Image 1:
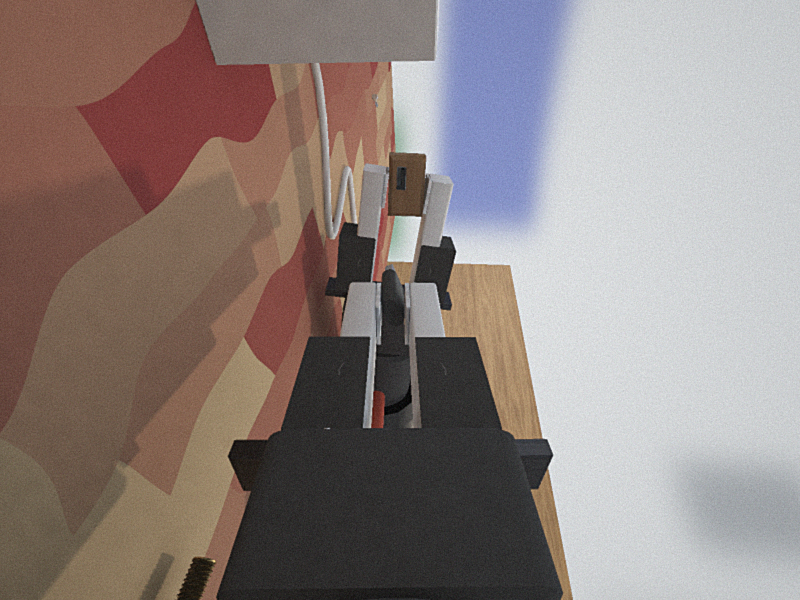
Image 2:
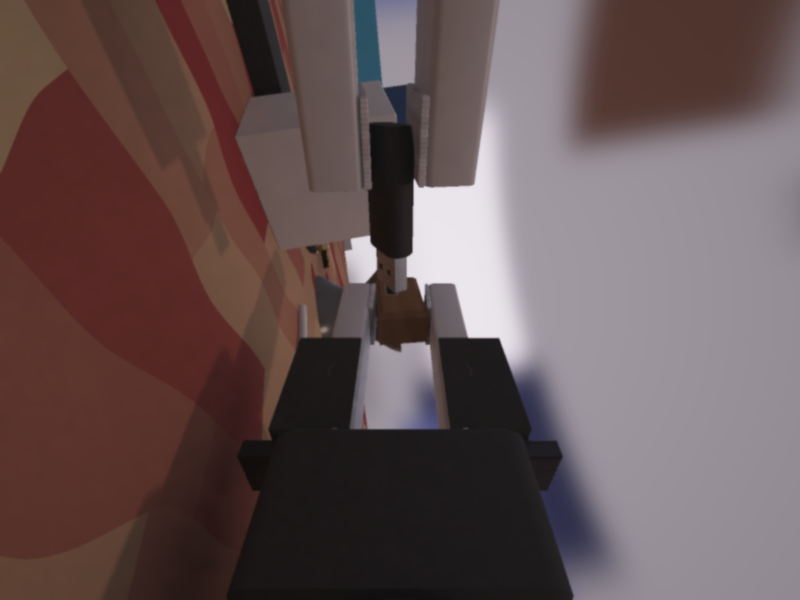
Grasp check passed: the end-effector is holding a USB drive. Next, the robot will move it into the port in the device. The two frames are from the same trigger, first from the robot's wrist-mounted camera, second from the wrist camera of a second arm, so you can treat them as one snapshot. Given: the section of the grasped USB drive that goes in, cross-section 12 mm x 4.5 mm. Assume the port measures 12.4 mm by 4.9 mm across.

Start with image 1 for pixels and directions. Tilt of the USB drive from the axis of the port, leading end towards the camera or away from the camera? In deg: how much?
Away, 1 deg
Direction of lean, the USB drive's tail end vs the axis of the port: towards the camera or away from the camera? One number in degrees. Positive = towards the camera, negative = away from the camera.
1
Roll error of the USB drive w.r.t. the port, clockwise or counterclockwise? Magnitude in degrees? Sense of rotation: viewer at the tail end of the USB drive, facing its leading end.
Counterclockwise, 24 deg
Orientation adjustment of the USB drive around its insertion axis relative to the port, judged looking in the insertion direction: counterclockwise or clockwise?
clockwise
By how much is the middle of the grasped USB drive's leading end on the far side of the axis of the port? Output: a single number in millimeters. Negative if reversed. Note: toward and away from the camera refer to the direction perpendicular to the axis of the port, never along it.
47.8
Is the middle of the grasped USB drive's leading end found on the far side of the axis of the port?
Yes
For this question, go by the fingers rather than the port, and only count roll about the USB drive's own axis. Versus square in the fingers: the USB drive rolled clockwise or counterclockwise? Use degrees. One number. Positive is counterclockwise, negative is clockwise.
22
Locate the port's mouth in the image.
(401, 178)
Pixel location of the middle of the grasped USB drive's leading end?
(392, 273)
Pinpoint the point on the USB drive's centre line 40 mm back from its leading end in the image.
(392, 307)
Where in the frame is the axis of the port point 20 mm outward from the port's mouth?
(402, 185)
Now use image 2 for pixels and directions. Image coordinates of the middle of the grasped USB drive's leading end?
(391, 283)
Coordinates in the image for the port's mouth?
(391, 287)
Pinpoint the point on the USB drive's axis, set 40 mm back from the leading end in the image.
(389, 148)
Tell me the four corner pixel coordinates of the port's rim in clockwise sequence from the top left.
(385, 282), (394, 281), (397, 294), (387, 294)
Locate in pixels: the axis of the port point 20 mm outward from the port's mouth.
(390, 248)
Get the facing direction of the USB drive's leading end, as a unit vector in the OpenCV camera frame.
[0.00, 0.86, 0.51]
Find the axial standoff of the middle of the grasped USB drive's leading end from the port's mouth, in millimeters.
28.7 mm
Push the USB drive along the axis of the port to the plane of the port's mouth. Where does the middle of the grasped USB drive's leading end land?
(393, 353)
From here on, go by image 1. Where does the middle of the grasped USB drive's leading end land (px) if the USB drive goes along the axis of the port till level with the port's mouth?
(392, 255)
